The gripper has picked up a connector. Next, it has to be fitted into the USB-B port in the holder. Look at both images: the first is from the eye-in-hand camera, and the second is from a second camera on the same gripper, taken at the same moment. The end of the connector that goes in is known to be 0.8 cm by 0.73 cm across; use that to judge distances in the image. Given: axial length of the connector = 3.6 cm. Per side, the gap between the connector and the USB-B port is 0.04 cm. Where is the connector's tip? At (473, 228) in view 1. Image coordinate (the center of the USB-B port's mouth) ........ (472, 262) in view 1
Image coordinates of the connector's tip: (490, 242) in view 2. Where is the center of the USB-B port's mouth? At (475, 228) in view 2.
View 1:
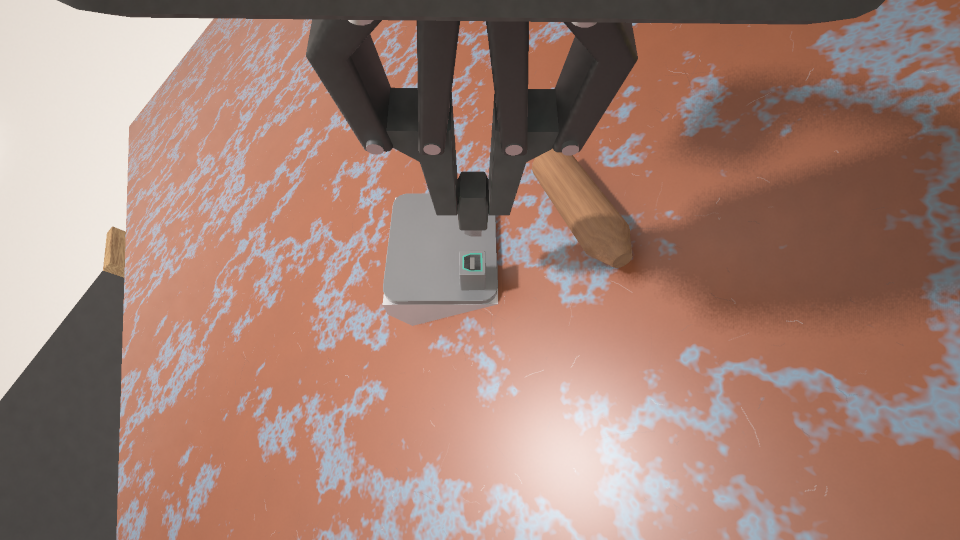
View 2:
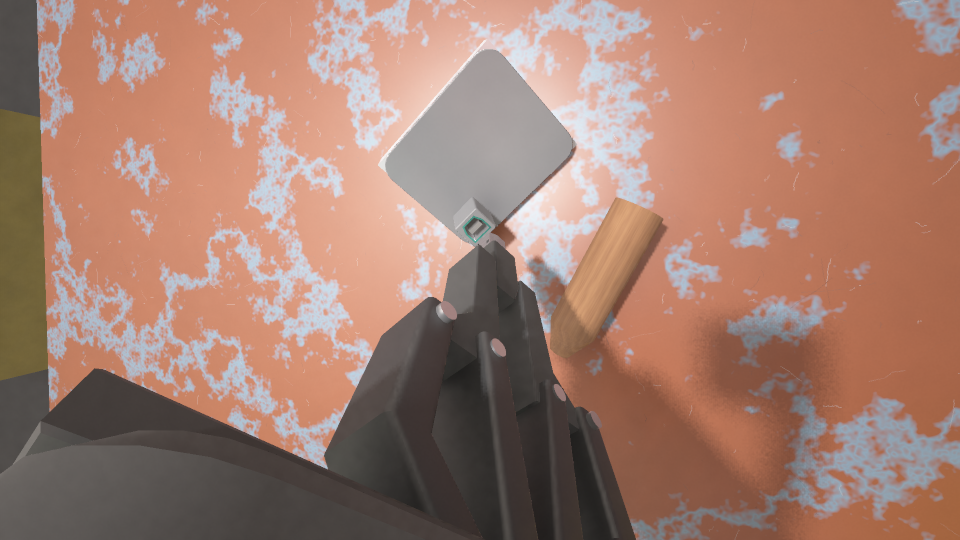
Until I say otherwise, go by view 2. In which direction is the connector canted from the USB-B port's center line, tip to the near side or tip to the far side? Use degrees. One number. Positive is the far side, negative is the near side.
-5

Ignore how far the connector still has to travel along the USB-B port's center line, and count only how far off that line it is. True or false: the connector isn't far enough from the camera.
True

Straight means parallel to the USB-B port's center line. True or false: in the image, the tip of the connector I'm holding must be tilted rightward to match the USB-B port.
False

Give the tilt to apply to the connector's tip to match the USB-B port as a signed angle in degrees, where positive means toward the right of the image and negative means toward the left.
-8°

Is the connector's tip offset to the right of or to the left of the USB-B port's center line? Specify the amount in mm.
right, 4 mm

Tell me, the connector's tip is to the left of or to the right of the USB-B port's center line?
right
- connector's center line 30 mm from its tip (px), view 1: (473, 193)
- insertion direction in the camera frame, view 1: [-0.01, 0.48, 0.88]
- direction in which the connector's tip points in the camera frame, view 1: [-0.02, 0.33, 0.94]
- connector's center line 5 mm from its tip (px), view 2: (491, 249)
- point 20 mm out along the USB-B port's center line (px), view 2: (481, 247)
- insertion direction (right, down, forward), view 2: [-0.11, -0.46, 0.88]
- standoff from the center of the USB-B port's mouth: 22 mm
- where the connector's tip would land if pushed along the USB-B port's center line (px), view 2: (483, 222)
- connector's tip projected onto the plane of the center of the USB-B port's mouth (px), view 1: (473, 254)

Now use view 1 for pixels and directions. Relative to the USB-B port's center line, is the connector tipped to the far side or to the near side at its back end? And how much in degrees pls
near side, 10 degrees

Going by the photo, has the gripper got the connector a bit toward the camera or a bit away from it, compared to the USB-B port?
A bit away from the camera, 4 mm.

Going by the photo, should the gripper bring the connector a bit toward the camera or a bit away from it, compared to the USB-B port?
A bit toward the camera, 4 mm.
